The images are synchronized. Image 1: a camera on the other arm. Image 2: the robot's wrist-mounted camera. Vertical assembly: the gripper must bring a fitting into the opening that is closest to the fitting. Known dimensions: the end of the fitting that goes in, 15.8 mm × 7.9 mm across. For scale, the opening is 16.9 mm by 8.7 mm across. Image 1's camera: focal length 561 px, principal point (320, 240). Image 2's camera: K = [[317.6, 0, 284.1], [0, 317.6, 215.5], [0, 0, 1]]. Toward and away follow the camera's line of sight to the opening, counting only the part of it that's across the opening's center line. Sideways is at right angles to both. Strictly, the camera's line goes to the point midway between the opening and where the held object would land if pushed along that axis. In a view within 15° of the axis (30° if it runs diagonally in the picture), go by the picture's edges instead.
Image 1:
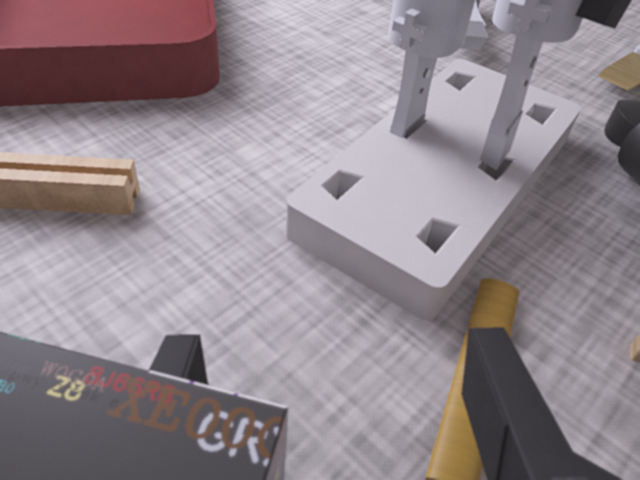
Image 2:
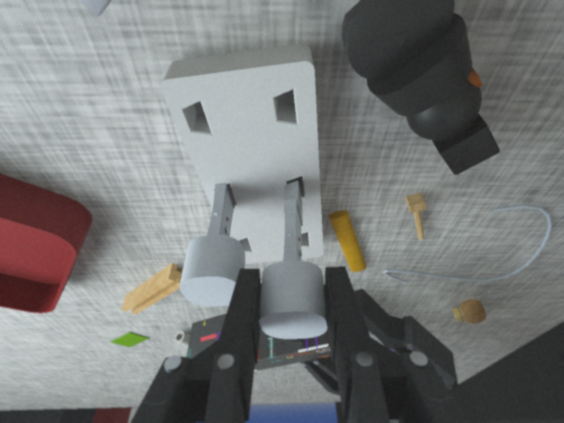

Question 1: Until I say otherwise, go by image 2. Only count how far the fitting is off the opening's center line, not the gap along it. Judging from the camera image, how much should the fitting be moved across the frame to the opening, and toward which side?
1.7 mm toward the right

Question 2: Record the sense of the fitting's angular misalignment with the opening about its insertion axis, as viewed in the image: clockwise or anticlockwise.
anticlockwise

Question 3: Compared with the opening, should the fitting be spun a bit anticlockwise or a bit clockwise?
clockwise

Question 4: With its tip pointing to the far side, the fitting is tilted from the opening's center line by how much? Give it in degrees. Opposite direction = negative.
0

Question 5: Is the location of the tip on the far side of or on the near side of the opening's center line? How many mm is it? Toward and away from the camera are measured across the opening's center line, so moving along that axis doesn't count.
Near side, 0.6 mm

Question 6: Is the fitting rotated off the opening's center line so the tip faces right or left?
Right

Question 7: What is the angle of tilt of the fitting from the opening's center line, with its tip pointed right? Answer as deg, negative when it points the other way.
+2
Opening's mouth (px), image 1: (495, 165)
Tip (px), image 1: (494, 157)
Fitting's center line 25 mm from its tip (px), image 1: (511, 102)
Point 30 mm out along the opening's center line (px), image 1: (519, 99)
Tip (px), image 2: (293, 191)
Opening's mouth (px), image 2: (295, 188)
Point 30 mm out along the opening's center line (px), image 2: (298, 230)
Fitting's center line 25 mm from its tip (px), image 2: (293, 225)
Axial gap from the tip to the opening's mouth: 2.6 mm
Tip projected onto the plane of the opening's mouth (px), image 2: (292, 187)
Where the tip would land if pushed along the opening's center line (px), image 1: (492, 162)

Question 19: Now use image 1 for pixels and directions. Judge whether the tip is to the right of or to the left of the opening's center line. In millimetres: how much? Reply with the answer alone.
Left, 1.5 mm

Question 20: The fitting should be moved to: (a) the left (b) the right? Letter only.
b

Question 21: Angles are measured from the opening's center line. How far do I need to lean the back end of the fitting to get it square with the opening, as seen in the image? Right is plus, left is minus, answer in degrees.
2°

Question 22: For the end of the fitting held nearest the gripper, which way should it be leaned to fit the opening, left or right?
right
